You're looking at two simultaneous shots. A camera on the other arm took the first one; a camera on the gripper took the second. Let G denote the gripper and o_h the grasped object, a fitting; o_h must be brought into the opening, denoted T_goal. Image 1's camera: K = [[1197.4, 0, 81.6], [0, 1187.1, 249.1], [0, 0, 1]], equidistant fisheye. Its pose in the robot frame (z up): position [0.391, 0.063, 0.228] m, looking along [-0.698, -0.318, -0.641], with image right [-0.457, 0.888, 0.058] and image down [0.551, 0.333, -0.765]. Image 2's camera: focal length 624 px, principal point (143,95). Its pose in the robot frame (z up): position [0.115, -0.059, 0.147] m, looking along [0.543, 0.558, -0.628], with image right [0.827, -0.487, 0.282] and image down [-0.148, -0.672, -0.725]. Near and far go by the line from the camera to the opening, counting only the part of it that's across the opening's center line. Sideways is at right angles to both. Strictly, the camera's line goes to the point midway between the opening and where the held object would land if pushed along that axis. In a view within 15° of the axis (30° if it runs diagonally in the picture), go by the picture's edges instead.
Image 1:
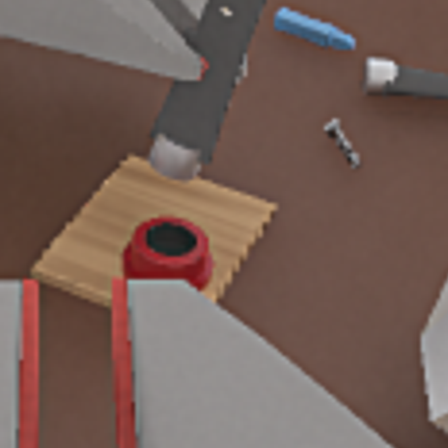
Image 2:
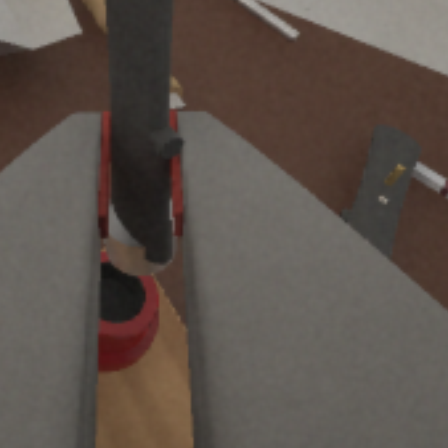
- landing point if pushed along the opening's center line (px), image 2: (112,305)
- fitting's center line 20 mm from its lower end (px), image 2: (139,169)
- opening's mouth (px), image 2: (113,291)
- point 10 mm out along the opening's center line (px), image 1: (175,208)
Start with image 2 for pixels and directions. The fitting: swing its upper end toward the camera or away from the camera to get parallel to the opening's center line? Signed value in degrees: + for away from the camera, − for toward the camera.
7
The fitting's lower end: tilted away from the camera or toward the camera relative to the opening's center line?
away
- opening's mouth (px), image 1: (170,239)
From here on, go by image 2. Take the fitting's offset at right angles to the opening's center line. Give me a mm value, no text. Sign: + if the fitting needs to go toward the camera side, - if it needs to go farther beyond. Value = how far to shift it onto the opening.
-3
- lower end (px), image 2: (141,246)
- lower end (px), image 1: (172,168)
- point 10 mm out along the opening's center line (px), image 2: (126,263)
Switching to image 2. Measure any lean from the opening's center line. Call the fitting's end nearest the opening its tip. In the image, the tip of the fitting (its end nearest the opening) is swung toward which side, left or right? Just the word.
right
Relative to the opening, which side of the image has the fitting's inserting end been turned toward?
Right
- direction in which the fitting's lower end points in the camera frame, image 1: [-0.29, 0.83, 0.48]
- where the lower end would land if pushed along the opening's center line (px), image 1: (163,232)
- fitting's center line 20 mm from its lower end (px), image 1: (199,96)
